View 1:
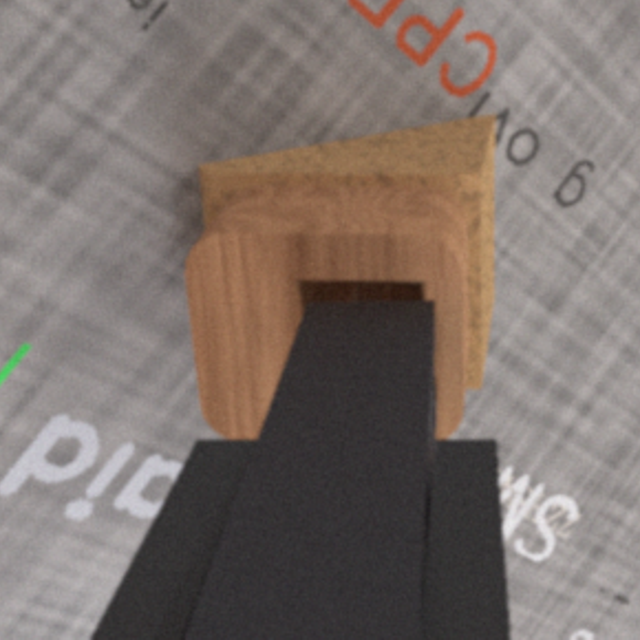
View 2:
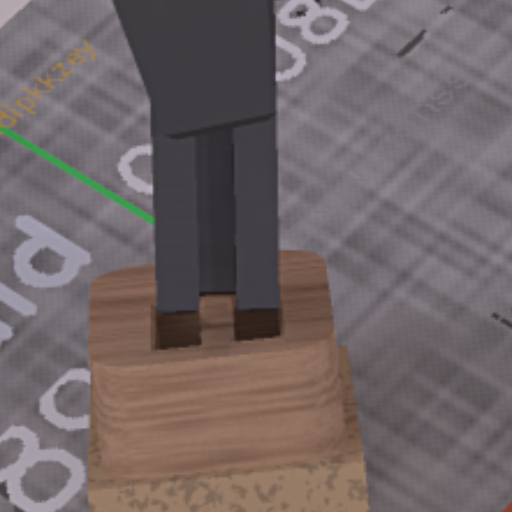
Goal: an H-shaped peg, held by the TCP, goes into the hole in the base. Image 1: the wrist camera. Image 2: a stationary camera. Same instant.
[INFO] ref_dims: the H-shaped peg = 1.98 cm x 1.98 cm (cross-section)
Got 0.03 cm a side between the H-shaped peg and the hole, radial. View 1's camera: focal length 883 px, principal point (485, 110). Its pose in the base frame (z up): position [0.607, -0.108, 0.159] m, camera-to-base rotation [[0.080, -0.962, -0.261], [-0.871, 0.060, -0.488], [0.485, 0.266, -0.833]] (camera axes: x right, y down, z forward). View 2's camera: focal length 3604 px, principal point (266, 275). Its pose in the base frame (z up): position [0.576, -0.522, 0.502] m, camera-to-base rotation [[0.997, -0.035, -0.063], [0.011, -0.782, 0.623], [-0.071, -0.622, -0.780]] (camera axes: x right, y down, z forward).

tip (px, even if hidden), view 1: (373, 355)
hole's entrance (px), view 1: (362, 338)
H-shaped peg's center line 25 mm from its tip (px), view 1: (357, 449)
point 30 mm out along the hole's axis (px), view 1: (328, 462)
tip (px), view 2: (217, 291)
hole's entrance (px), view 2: (216, 319)
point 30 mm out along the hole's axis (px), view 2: (196, 147)
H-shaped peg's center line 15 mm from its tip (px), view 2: (215, 206)
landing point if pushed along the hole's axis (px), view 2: (221, 324)
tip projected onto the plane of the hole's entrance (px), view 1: (379, 335)

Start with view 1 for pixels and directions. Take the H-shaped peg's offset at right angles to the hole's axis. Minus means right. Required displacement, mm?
2.5 mm

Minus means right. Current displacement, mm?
-2.5 mm

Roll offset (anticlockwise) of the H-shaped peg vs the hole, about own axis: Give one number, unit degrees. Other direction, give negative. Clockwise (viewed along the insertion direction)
0

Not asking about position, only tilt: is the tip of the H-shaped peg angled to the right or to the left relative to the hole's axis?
left

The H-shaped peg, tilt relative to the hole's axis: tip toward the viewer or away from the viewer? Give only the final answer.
away

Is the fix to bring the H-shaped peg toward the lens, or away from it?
Away from the lens, 1.4 mm.

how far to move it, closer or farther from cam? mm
farther, 1.4 mm
